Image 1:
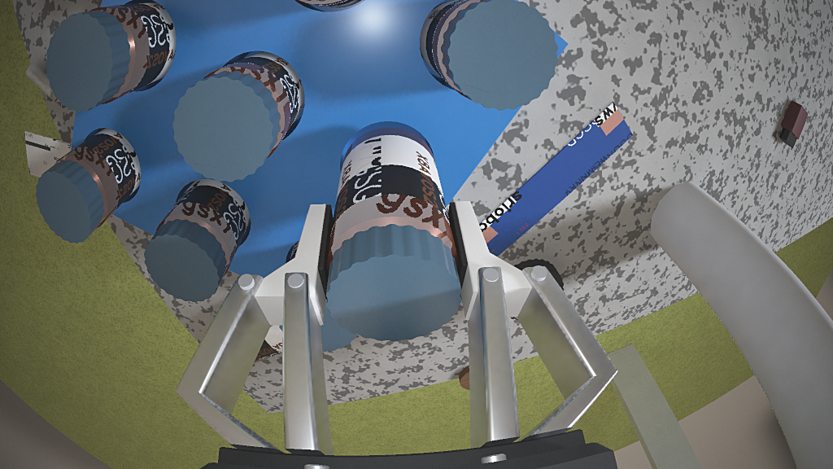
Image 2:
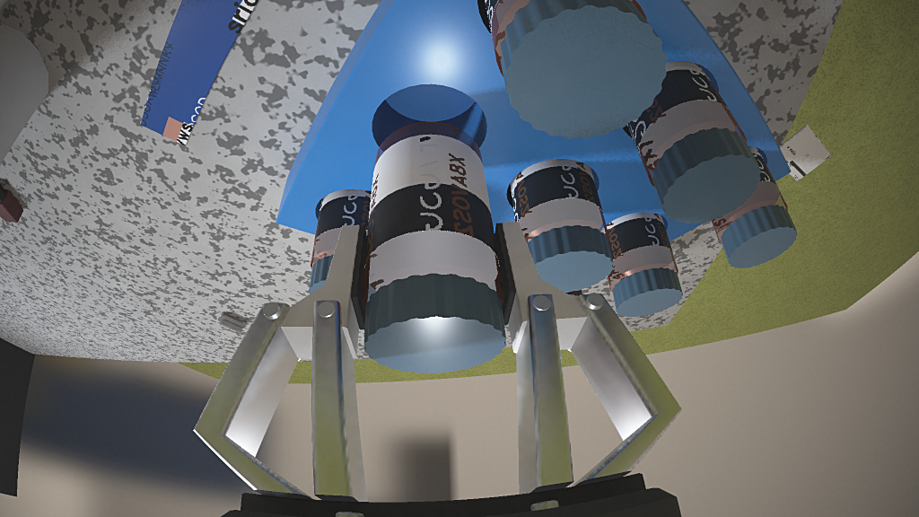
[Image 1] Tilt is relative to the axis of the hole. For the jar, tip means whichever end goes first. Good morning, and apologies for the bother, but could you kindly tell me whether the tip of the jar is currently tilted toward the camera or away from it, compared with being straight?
Toward
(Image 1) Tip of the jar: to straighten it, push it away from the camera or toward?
Away
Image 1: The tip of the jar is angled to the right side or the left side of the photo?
It is angled to the right side.
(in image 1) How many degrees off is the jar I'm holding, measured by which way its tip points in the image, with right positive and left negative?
2°
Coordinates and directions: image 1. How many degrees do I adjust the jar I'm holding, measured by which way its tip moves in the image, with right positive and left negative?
-2°
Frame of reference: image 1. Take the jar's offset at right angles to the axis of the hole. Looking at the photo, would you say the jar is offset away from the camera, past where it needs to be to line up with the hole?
No
